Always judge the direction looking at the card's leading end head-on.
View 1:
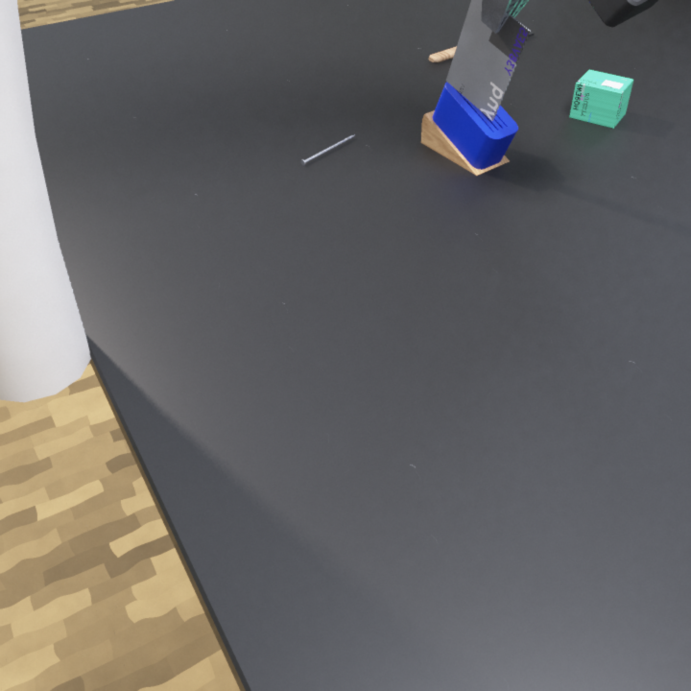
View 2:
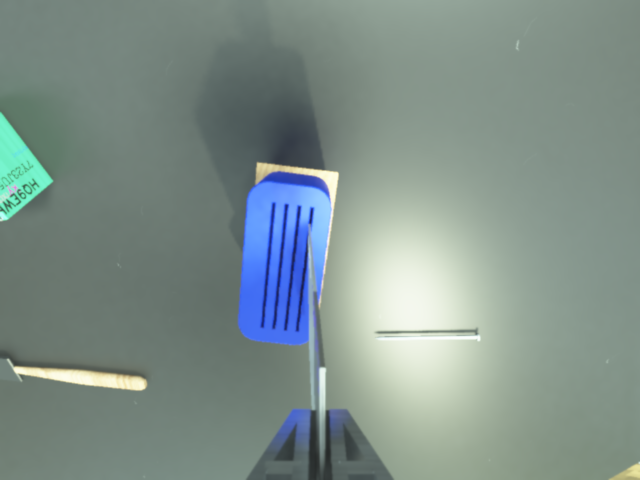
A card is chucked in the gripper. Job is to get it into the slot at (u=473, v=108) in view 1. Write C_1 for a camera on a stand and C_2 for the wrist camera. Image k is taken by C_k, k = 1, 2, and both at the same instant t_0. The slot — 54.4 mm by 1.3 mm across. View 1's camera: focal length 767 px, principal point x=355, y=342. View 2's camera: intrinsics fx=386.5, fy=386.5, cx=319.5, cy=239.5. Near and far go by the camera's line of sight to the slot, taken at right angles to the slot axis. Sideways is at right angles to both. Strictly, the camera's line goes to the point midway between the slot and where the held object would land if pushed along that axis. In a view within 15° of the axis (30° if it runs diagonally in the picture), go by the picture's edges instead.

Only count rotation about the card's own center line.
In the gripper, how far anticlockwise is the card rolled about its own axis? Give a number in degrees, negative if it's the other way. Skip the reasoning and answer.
+0.1
